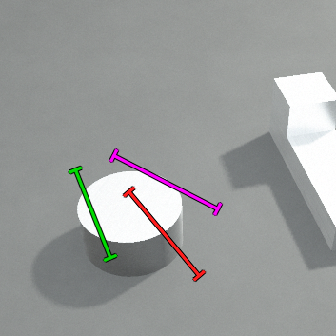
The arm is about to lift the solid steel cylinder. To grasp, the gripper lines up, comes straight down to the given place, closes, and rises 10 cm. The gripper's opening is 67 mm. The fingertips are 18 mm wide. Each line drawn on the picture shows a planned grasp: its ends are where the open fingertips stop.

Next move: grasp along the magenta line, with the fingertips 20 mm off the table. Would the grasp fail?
Yes
